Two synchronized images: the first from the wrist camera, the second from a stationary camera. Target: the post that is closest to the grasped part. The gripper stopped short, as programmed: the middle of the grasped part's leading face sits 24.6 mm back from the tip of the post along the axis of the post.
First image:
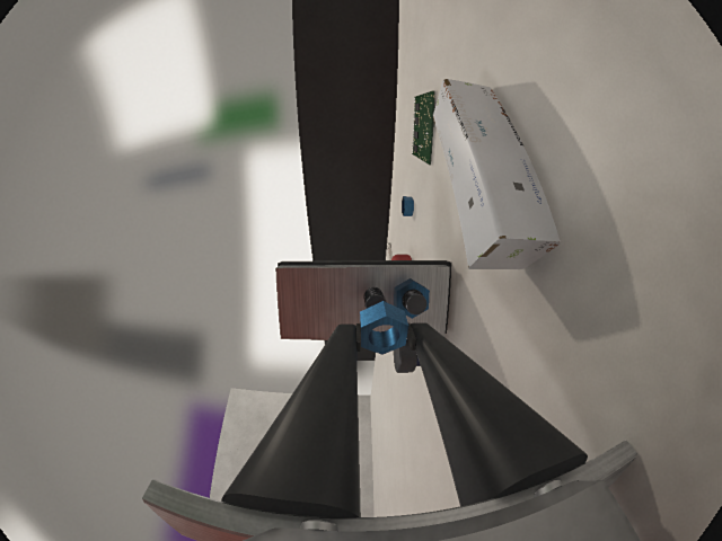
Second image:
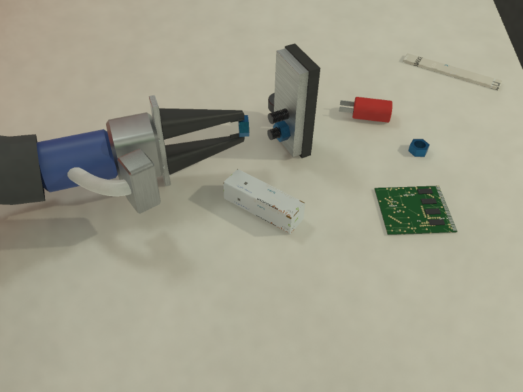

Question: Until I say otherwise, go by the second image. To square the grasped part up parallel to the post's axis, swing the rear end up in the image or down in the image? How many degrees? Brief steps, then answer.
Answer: Leading end at (248, 125)
10 mm back along its center line: (238, 126)
If it were straight, that would be at (239, 128)
The difference has a component of 2.3 px up in the image
At about 0.99 px/mm, that's 2.3 / 0.99 = 2.3 mm
Its rear end leans asin(2.3 / 10) = 13° that way, so its leading end points down in the image
Answer: 13 deg down

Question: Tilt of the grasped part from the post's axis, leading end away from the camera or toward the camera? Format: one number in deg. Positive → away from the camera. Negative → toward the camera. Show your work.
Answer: If it were straight, the grasped part would be seen about 70° from end-on
It's seen about 87° from end-on
Its rear end leans 87 - 70 = 17° away from the camera, so its leading end points toward the camera
Answer: -17
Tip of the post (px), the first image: (376, 305)
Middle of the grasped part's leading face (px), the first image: (381, 320)
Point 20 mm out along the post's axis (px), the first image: (379, 317)
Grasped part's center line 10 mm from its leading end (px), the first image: (384, 336)
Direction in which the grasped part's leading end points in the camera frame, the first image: [-0.02, -0.51, 0.86]
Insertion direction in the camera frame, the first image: [0.00, -0.16, 0.99]
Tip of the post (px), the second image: (270, 118)
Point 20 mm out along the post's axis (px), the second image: (252, 124)
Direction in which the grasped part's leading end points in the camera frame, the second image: [0.99, -0.08, 0.06]
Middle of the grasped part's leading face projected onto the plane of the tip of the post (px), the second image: (270, 119)
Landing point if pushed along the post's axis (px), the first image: (376, 305)
